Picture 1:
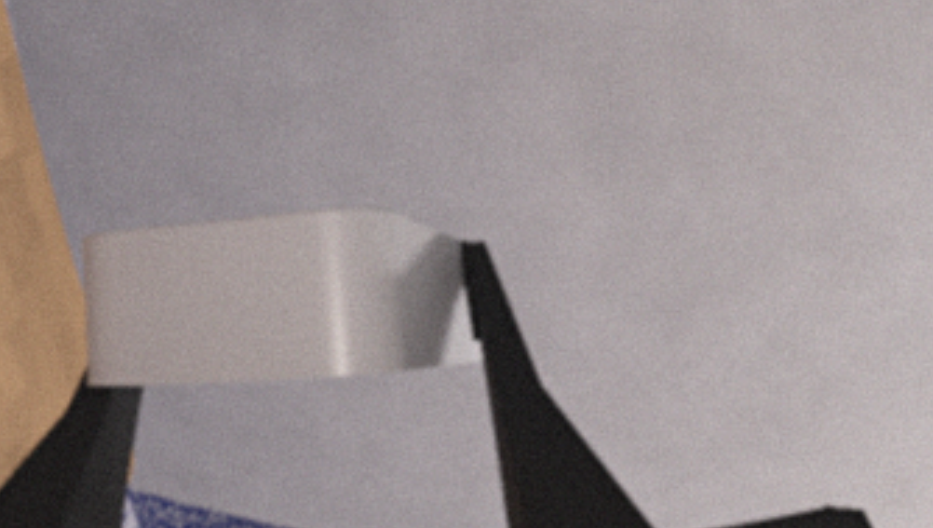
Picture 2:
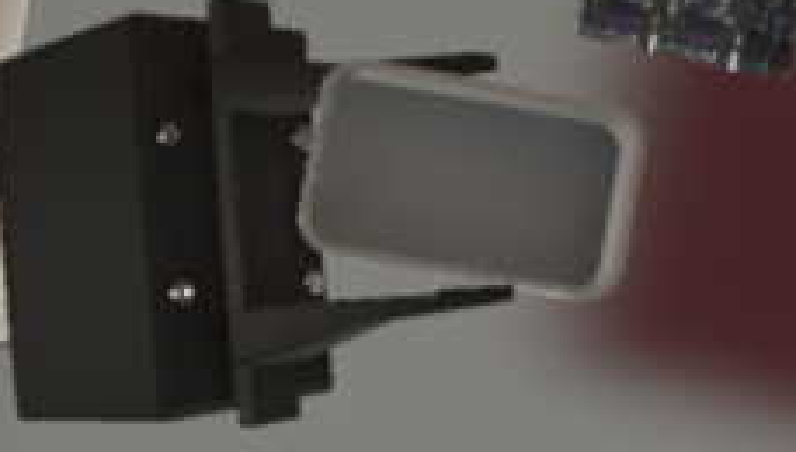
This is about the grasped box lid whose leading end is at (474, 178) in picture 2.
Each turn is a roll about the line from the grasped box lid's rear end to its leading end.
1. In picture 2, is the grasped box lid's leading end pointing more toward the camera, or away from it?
Toward

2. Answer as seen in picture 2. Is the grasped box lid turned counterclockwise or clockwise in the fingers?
Clockwise

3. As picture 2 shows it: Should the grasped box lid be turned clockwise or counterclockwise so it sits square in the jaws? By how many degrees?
14 degrees counterclockwise
